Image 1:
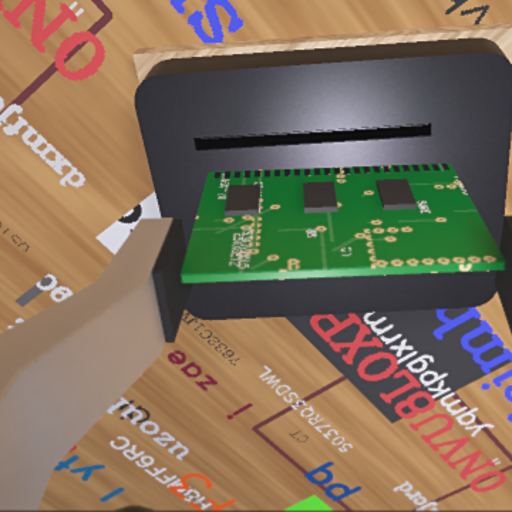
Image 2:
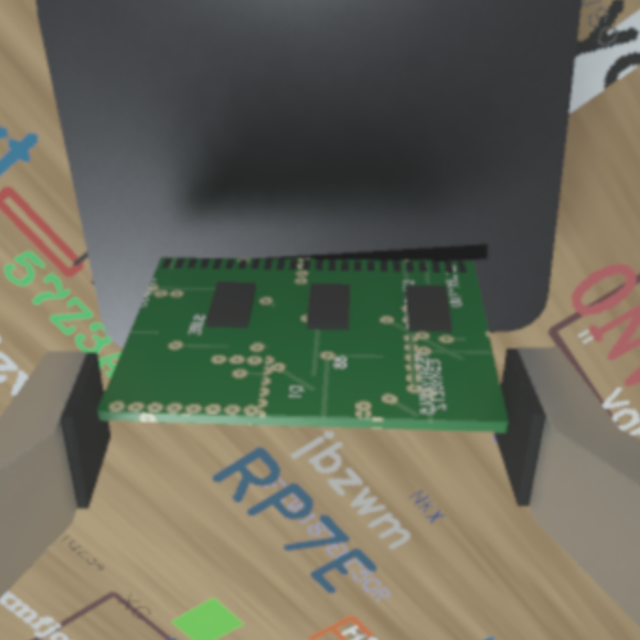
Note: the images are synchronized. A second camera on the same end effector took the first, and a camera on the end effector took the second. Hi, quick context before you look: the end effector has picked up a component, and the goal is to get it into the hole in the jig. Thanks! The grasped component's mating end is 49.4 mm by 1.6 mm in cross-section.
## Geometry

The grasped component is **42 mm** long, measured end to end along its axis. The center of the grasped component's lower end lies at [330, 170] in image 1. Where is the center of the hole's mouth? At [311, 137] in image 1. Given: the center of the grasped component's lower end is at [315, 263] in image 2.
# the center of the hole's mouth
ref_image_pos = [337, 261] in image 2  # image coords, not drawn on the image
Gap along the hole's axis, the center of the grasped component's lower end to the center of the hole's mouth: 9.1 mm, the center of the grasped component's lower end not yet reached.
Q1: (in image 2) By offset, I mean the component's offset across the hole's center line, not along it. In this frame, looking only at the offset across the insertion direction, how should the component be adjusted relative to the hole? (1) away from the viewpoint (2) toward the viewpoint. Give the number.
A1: 1
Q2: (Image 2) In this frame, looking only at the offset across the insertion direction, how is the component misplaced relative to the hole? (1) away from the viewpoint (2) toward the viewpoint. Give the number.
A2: 2
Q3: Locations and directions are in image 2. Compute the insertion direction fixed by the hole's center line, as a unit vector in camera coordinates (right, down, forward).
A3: [0.01, -0.57, 0.82]
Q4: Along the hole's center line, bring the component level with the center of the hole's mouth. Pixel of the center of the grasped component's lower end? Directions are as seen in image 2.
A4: [314, 241]
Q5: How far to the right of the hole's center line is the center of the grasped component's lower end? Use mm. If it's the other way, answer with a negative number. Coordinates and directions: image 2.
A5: -3.6
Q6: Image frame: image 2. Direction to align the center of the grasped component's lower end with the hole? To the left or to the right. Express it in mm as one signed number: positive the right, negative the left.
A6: 3.6
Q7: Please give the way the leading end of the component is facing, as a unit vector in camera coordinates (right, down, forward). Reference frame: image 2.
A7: [0.08, -0.61, 0.79]
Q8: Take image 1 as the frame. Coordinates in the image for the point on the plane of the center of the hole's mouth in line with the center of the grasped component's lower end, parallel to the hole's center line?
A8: [330, 152]
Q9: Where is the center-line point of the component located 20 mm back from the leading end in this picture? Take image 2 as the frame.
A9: [308, 328]
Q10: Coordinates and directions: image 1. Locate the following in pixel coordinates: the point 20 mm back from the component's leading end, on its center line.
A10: [335, 212]
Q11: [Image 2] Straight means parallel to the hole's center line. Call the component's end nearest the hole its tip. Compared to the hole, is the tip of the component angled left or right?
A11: Right.
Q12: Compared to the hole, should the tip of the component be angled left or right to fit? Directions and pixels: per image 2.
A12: Left.
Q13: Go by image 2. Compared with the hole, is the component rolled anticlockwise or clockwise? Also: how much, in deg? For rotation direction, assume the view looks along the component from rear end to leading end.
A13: 3.1° clockwise
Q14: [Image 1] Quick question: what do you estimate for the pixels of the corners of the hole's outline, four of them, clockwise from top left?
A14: [193, 138], [431, 124], [430, 135], [196, 150]
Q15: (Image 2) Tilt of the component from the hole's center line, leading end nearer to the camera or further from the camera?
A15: nearer
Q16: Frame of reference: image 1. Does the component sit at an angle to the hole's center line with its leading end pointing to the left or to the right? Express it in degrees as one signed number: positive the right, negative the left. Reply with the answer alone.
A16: -3.4
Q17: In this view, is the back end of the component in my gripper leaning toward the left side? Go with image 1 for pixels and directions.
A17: No
